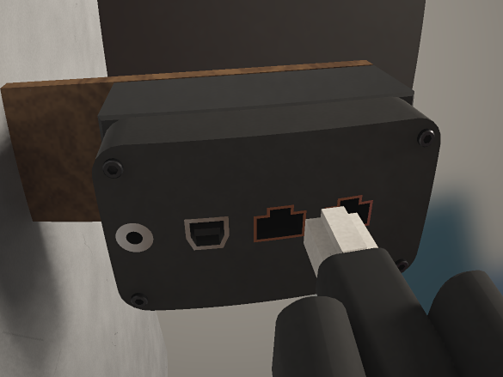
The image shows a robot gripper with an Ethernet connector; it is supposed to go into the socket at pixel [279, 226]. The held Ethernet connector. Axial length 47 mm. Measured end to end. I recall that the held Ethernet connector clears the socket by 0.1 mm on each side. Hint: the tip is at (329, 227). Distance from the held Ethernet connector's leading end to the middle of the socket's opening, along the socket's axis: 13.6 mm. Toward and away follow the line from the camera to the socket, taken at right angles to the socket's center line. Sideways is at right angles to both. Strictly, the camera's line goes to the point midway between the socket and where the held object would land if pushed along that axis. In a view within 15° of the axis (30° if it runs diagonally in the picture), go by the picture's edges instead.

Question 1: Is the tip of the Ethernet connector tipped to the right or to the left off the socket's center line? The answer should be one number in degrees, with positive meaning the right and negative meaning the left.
1
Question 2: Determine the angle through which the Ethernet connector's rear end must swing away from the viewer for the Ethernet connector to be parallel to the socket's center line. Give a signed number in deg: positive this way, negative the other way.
1
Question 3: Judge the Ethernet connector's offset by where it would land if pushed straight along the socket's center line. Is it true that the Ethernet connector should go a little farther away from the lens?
Yes
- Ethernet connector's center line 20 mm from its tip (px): (359, 289)
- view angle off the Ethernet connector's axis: 41 deg
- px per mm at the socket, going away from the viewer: 3.0
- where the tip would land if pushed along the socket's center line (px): (313, 195)
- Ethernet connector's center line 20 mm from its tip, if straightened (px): (362, 289)
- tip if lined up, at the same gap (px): (292, 261)
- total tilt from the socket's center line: 2 deg
